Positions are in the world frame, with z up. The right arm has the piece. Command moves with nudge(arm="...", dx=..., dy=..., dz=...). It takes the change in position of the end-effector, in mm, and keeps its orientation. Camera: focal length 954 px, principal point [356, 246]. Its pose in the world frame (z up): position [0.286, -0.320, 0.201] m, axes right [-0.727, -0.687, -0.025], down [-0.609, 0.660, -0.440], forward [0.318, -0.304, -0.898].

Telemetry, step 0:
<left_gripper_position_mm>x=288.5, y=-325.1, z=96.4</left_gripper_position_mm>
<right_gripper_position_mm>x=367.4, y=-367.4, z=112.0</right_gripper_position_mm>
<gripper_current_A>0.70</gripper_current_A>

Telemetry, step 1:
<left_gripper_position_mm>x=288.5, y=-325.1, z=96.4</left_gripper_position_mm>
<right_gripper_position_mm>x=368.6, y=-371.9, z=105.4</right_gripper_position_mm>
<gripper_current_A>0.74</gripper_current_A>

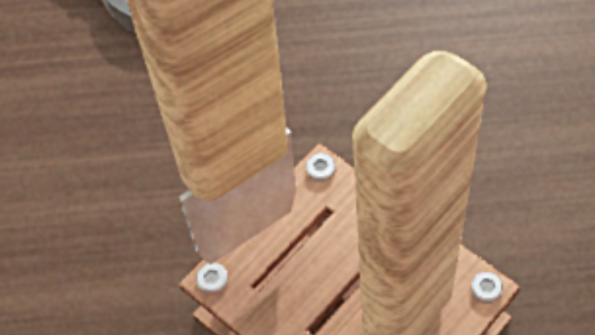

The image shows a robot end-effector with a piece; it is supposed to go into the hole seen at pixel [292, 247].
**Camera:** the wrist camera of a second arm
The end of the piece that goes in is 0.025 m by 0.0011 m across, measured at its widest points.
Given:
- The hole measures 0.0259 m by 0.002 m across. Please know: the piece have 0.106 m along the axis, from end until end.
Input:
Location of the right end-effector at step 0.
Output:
x=367.4, y=-367.4, z=112.0

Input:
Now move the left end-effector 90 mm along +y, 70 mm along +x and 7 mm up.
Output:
nudge(arm="left", dx=70.0, dy=90.0, dz=7.0)
